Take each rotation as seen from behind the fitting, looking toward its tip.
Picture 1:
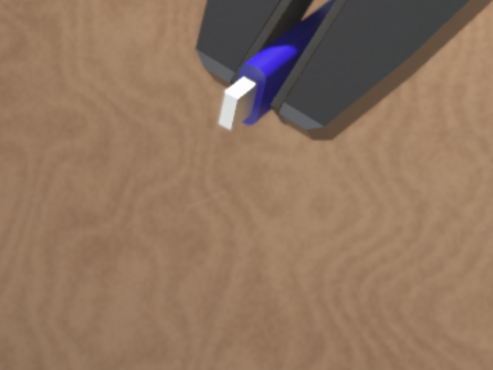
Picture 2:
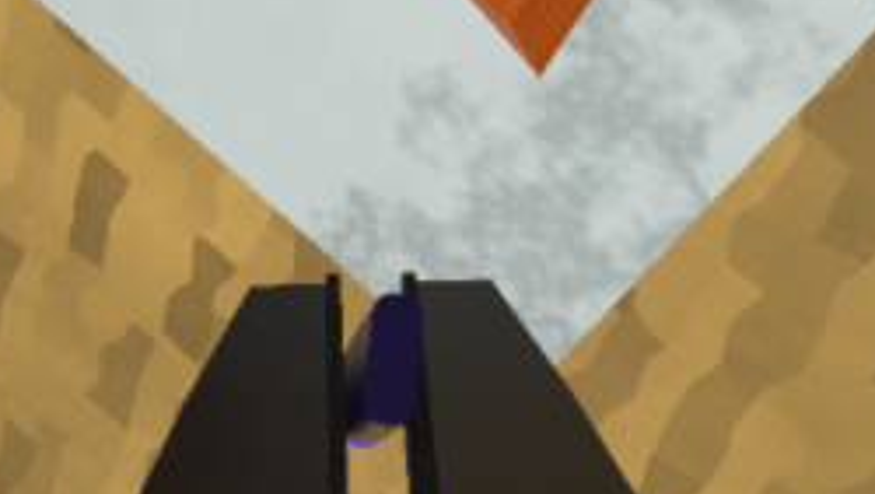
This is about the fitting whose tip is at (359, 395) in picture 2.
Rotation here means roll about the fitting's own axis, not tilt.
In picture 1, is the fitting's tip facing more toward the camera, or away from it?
toward
